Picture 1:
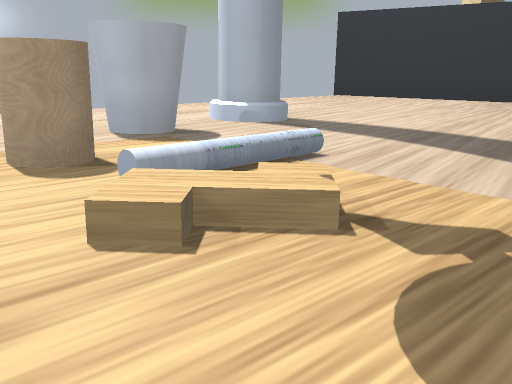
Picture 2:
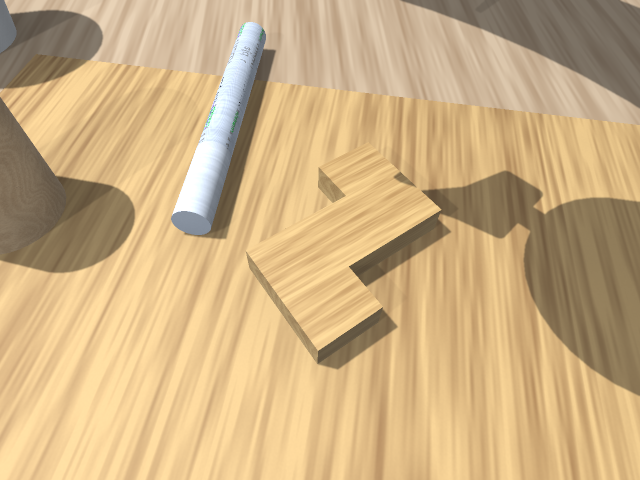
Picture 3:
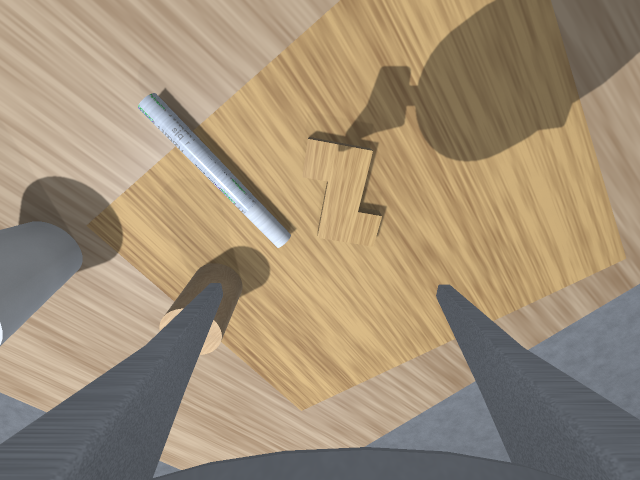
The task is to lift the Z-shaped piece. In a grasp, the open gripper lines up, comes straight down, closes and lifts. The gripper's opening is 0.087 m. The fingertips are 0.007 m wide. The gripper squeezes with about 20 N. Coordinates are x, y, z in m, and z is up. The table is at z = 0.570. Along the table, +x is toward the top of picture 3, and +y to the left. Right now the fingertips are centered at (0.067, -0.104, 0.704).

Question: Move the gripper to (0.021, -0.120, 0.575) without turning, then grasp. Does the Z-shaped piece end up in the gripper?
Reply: No.

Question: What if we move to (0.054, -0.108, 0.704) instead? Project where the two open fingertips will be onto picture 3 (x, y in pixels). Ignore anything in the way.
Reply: (236, 314) and (441, 315)

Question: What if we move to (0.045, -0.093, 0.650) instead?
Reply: (236, 266) and (380, 266)

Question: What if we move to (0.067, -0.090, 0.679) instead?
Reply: (208, 259) and (389, 260)

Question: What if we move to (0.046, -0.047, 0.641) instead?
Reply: (166, 257) and (304, 257)

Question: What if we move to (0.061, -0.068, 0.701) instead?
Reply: (141, 297) and (347, 298)

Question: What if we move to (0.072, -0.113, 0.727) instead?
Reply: (223, 318) and (492, 319)

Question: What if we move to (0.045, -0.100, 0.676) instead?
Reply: (236, 293) and (403, 294)

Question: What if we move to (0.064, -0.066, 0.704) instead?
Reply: (129, 293) and (342, 294)
